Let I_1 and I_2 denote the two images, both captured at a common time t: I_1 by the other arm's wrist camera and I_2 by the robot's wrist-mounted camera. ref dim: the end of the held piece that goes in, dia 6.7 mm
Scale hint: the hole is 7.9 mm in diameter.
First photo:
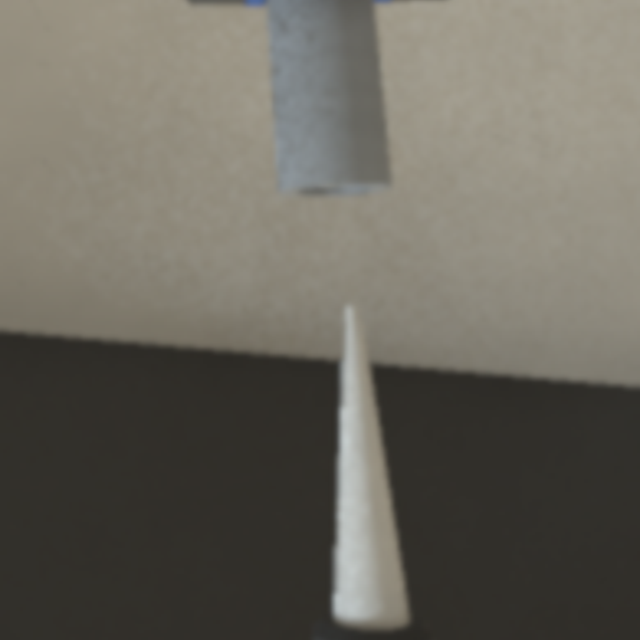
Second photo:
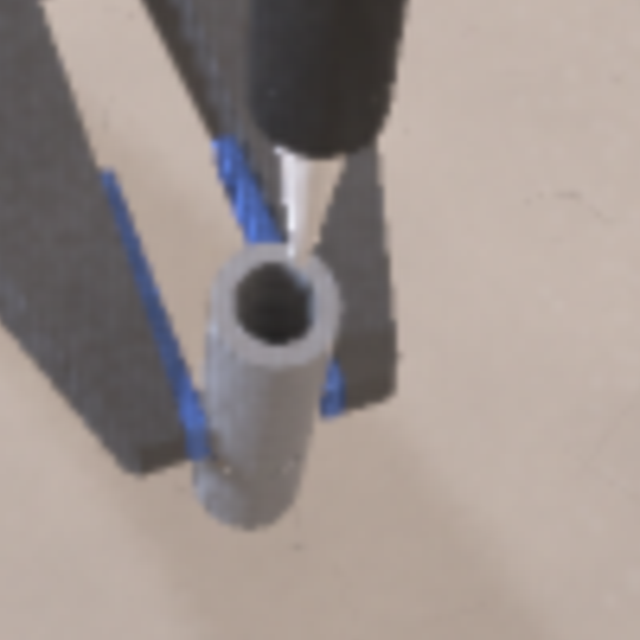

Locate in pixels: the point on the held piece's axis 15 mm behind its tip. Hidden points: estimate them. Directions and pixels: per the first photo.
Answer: [362, 472]
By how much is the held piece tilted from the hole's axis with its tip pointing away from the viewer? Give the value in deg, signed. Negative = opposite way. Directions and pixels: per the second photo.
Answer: -0.7
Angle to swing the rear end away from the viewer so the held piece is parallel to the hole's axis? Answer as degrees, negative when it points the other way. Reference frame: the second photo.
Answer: -0.7
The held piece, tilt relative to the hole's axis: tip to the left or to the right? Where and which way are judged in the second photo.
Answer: Right
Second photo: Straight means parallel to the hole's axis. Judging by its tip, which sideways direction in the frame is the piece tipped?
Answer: Right
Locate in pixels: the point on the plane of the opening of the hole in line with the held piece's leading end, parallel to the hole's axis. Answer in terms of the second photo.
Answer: [290, 312]
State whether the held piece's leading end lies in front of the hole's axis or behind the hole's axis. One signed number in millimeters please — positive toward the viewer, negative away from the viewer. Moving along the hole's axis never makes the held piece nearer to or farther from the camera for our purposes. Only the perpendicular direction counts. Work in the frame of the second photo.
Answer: 0.6
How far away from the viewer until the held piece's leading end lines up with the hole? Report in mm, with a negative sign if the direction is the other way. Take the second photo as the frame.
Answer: 0.6
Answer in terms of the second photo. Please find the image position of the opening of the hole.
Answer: [275, 303]
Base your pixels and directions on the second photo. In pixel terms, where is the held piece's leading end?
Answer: [300, 258]
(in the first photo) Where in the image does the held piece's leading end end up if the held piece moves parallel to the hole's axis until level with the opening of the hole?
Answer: [342, 191]
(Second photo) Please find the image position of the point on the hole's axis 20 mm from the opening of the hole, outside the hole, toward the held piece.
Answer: [292, 204]
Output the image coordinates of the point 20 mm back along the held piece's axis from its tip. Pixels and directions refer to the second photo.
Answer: [312, 145]
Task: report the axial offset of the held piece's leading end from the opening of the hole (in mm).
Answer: 11.5
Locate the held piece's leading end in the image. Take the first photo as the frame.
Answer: [352, 307]
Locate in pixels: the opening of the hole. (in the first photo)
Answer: [335, 190]
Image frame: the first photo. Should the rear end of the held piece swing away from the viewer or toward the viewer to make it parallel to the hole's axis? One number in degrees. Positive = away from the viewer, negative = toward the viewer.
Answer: 1.9
